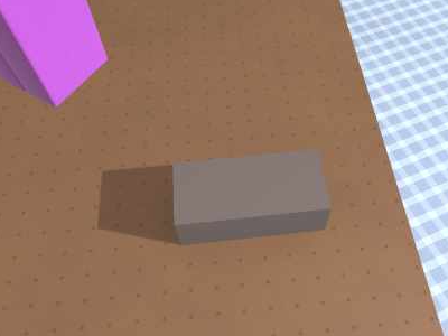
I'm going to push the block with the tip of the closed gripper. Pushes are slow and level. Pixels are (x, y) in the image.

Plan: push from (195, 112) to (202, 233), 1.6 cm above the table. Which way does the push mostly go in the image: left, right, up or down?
down

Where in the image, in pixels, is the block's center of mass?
(250, 197)

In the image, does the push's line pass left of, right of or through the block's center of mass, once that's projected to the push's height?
Left of it

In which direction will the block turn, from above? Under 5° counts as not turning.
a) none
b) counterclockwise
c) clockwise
b
